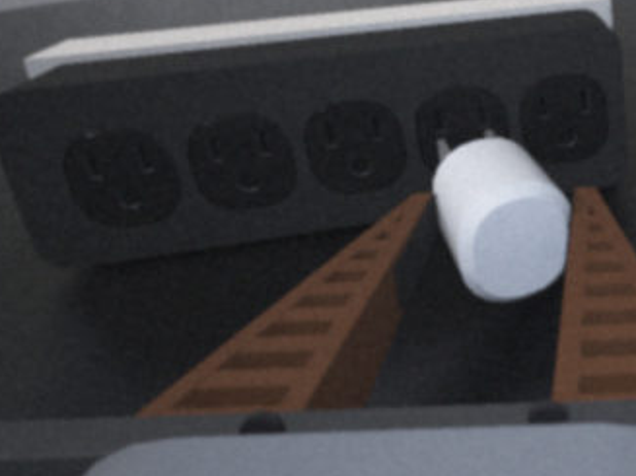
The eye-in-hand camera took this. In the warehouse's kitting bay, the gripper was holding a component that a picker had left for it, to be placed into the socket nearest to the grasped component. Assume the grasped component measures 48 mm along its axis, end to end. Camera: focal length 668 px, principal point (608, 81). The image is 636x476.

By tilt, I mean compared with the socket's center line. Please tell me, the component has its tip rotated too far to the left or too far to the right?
Too far to the left.
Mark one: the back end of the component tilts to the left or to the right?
right
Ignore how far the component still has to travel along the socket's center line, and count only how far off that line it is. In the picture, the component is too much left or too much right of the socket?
Too much right
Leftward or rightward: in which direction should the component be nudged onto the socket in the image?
Leftward
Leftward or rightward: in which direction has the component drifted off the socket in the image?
Rightward
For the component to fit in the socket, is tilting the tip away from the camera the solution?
No
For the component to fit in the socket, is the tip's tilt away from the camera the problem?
Yes
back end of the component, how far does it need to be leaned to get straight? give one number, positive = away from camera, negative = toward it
+2°
